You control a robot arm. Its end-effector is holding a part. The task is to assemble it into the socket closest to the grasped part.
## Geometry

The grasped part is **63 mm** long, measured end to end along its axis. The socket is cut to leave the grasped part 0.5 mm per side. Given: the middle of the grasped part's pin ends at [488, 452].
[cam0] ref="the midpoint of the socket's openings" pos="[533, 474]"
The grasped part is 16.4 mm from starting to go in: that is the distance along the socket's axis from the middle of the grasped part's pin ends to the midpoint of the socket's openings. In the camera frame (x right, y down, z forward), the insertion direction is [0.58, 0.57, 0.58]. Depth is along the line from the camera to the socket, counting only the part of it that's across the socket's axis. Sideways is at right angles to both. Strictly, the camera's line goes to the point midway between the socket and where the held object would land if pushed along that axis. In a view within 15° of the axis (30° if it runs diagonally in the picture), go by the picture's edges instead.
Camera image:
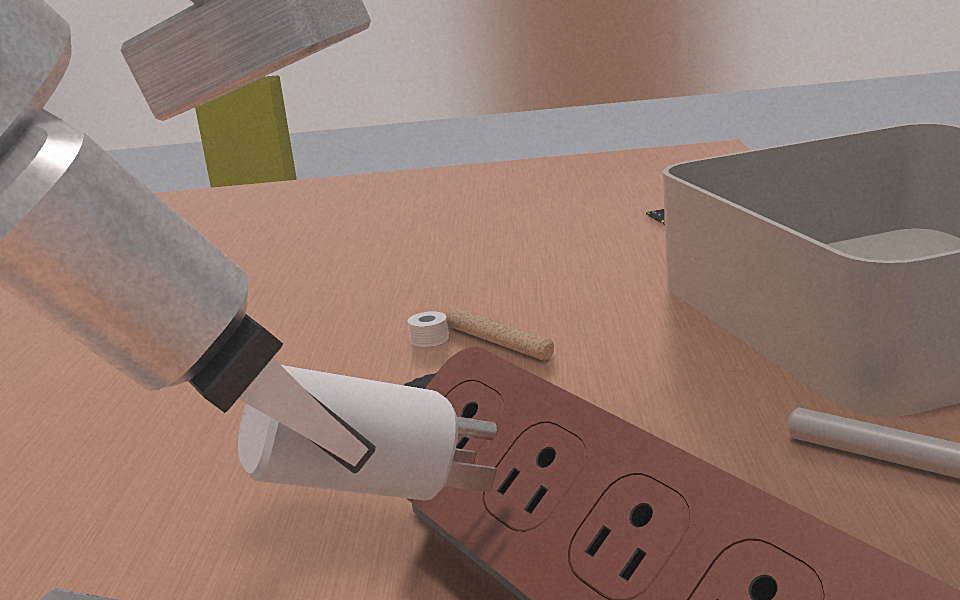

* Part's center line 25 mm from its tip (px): [401, 440]
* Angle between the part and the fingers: 30 degrees
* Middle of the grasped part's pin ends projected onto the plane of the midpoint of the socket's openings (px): [523, 482]
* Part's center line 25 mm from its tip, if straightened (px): [430, 404]
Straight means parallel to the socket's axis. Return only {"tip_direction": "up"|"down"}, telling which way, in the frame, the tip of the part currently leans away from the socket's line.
{"tip_direction": "up"}
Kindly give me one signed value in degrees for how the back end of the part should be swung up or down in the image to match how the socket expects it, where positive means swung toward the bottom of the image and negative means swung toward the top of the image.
-28°
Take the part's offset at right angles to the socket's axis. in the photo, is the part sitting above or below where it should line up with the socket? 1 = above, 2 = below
2
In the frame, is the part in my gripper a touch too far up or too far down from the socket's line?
down
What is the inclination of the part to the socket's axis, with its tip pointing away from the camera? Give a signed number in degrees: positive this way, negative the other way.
-9
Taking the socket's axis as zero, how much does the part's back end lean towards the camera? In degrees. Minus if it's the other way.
-9
